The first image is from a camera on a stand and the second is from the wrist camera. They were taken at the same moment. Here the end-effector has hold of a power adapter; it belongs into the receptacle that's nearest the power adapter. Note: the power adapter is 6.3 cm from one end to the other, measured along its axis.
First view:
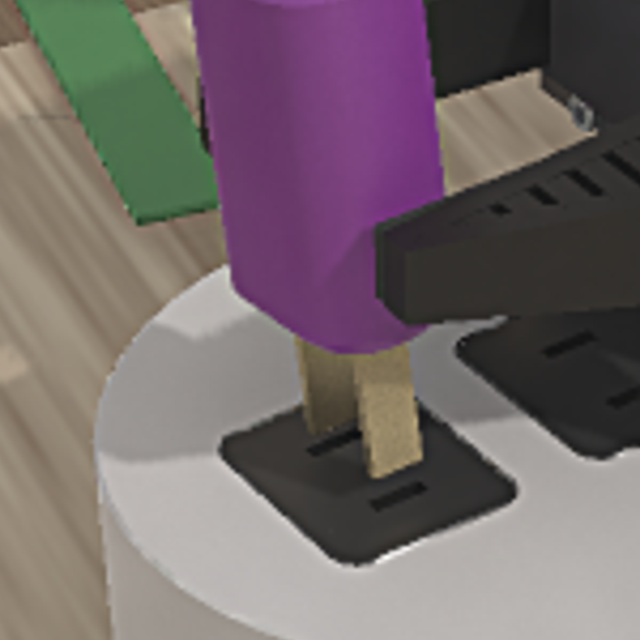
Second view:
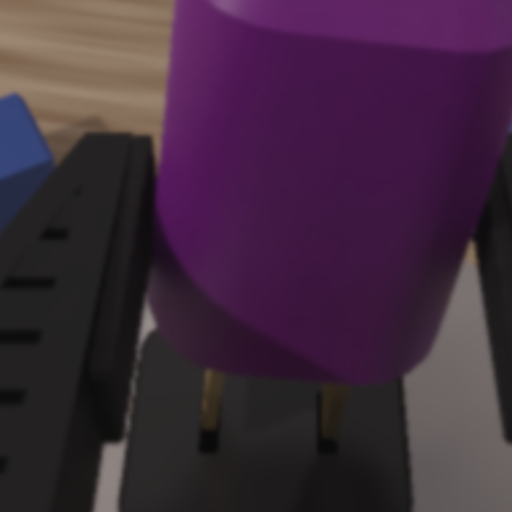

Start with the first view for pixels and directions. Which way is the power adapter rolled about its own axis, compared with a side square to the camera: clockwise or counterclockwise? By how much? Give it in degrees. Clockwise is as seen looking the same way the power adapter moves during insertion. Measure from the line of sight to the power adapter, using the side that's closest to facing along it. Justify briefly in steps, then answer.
Across its lower end, its midline runs from (341, 457) to (388, 437)
Square to the camera, that would run from (336, 451) to (392, 443)
So it's rolled about 28° counterclockwise
So: 28° counterclockwise
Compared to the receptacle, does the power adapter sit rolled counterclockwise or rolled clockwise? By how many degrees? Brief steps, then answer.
Across its lower end, its midline runs from (341, 457) to (388, 437)
Matched to the receptacle, that would run from (341, 457) to (388, 437)
So it's rolled about 0°
So: 0°
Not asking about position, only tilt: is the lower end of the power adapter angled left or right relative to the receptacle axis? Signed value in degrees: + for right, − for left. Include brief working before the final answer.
Lower end at (364, 447)
50 mm back along its center line: (310, 44)
If it were straight, that would be at (342, 61)
The difference has a component of 31.6 px left
At about 9.5 px/mm, that's 31.6 / 9.5 = 3.3 mm
Its tail end leans asin(3.3 / 50) = 4° that way, so its lower end points right
So: +4
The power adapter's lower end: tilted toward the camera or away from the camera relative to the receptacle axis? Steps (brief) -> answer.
Lower end at (364, 447)
50 mm back along its center line: (310, 44)
If it were straight, that would be at (342, 61)
The difference has a component of 22.0 px away from the camera
At about 4.77 px/mm, that's 22.0 / 4.77 = 4.6 mm
Its tail end leans asin(4.6 / 50) = 5° that way, so its lower end points toward the camera
So: toward
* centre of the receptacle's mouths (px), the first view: (366, 468)
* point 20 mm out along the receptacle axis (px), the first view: (357, 321)
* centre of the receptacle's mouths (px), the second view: (268, 421)
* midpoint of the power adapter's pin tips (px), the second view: (269, 406)
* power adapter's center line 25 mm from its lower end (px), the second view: (301, 257)
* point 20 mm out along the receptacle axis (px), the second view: (270, 309)
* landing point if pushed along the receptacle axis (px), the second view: (269, 421)
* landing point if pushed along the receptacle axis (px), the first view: (365, 468)
